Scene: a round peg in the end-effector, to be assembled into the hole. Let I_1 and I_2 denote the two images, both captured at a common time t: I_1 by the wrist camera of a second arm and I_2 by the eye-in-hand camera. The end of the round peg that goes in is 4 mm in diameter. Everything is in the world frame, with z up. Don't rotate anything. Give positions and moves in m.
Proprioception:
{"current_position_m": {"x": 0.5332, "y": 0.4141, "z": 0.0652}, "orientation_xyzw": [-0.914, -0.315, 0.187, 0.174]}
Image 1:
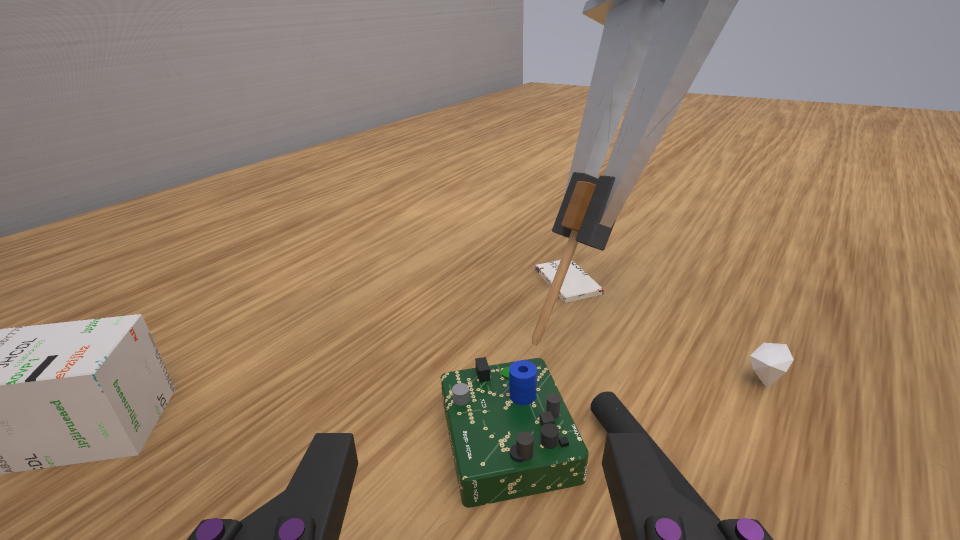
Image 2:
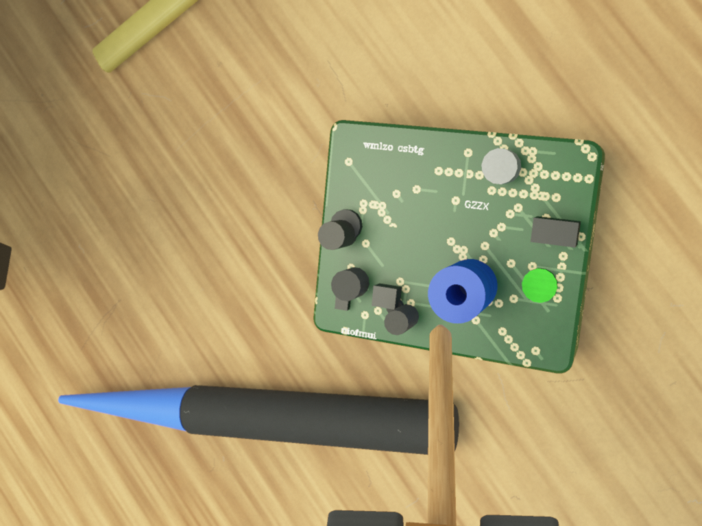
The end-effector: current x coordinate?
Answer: 0.5332
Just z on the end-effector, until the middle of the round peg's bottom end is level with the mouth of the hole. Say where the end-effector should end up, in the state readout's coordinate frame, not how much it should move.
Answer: {"x": 0.5332, "y": 0.4141, "z": 0.0533}
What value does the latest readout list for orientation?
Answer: [-0.914, -0.315, 0.187, 0.174]
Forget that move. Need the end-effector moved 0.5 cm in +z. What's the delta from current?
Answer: {"x": 0.0000, "y": 0.0000, "z": 0.0050}
